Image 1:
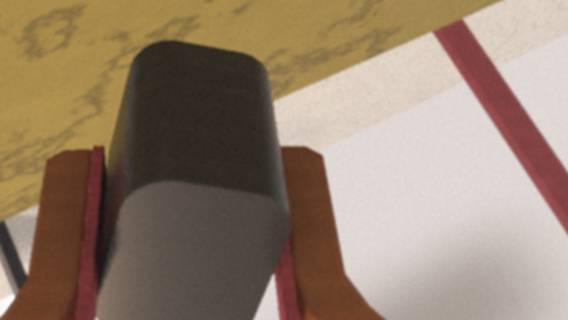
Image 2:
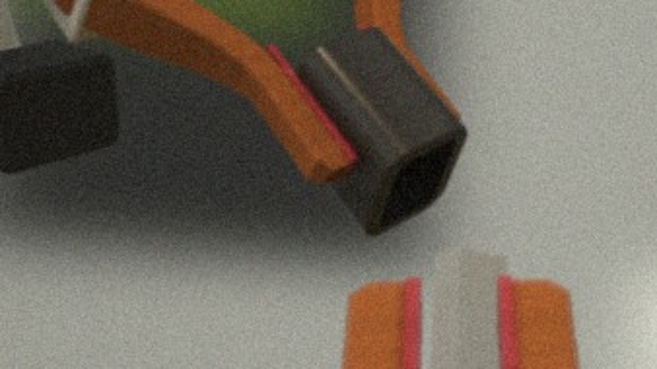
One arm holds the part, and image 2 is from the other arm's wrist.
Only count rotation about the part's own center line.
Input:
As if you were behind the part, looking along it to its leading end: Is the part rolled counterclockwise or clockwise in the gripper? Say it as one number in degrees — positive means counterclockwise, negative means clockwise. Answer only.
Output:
-14
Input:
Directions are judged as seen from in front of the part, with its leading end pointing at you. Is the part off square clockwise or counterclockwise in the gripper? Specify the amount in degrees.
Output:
14° counterclockwise
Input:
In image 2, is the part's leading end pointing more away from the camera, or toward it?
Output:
Toward
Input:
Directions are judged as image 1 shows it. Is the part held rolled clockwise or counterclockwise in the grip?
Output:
Clockwise
